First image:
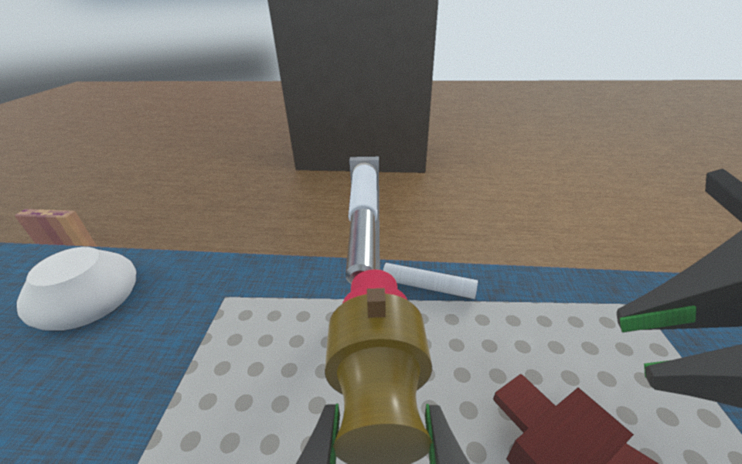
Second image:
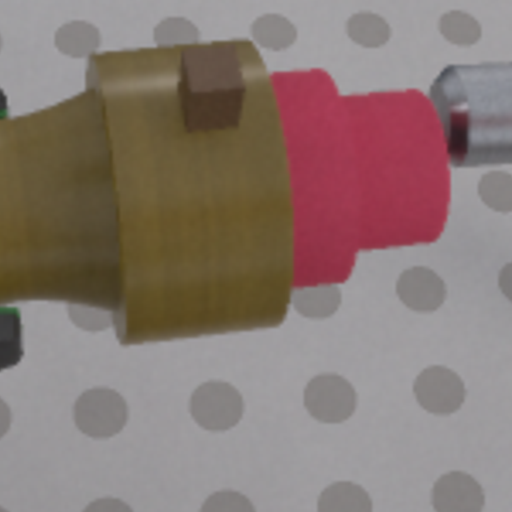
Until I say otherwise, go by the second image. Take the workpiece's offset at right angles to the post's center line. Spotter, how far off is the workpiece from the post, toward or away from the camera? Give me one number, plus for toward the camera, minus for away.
+1.6 mm

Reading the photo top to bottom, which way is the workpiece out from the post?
Toward the bottom
